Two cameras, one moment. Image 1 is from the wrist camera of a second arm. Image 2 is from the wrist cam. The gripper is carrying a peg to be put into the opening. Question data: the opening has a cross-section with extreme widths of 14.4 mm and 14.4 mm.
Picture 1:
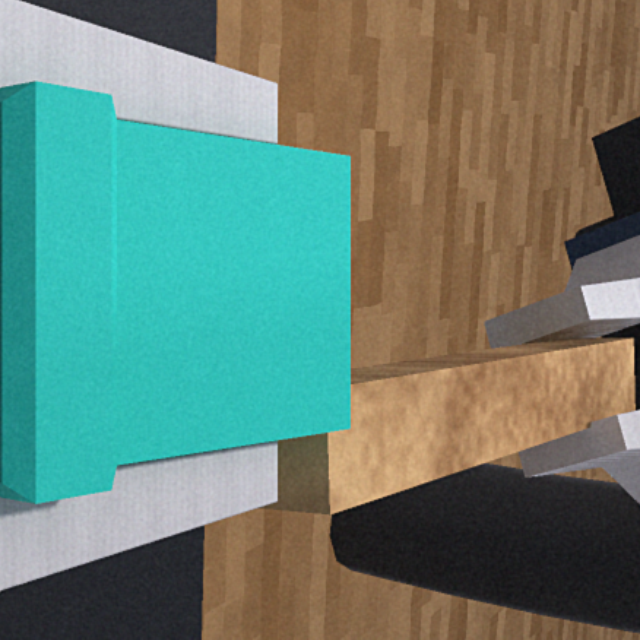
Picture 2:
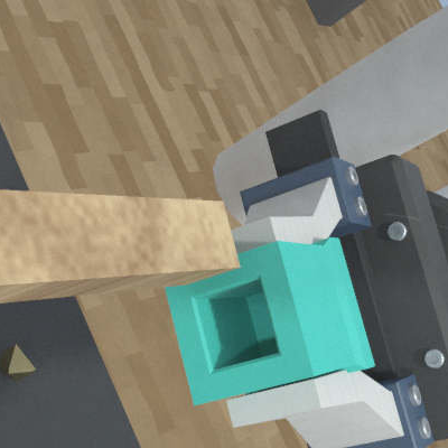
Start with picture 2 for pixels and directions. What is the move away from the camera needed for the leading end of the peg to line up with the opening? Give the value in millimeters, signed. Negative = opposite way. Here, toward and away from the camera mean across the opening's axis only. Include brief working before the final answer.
Picture 2: tip at (204, 243), opening at (234, 325)
Picture 1: tip at (278, 448), opening at (255, 292)
Let g be the gap along the axis, d the offset away from picture 2's camera, and s the offset downward in picture 2
s ≈ -15.6 mm
In picture 2 it looks 4.0 mm out along the axis: 0.44 g + 0.89 d + 0.1 s = 4.0
In picture 1 it looks 2.3 mm out along the axis: 0.74 g - 0.65 d - 0.18 s = 2.3
Solving: g = 3.3 mm, d = 4.6 mm
Answer: -4.6
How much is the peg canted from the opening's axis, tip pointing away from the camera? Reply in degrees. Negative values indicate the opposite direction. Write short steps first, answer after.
If it were straight, the peg would be seen about 28° from end-on
It's seen about 34° from end-on
Its rear end leans 34 - 28 = 6° farther from the camera, so its tip points closer to the camera
Answer: -6
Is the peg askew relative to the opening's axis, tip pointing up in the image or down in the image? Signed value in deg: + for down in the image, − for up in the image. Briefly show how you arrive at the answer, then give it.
Tip at (204, 243)
30 mm back along its center line: (100, 246)
If it were straight, that would be at (115, 236)
The difference has a component of 9.5 px down in the image
At about 6.26 px/mm, that's 9.5 / 6.26 = 1.5 mm
Its rear end leans asin(1.5 / 30) = 3° that way, so its tip points up in the image
Answer: -3
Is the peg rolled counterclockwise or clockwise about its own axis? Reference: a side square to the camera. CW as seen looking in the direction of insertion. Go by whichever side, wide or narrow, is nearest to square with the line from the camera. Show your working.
Across its tip, its midline runs from (196, 211) to (212, 276)
Square to the camera, that would run from (203, 210) to (205, 277)
So it's rolled about 15° counterclockwise
Answer: counterclockwise
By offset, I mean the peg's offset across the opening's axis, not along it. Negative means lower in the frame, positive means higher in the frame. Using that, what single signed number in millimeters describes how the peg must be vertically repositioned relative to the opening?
-15.6 mm
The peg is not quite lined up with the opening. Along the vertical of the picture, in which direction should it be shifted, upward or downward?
Downward
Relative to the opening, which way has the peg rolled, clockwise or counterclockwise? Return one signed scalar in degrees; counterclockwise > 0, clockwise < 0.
-1
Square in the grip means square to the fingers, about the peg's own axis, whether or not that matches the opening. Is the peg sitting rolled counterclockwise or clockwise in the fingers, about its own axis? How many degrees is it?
counterclockwise, 17°
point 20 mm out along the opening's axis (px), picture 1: (387, 292)
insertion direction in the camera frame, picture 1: [-0.54, 0.00, -0.84]
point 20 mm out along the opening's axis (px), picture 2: (183, 331)
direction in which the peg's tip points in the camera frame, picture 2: [0.57, -0.04, 0.82]
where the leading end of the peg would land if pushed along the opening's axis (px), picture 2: (212, 244)
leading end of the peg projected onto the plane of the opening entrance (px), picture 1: (253, 452)
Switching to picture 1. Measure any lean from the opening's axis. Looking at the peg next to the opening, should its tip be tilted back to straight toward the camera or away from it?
Its tip should be tilted back away from the camera.
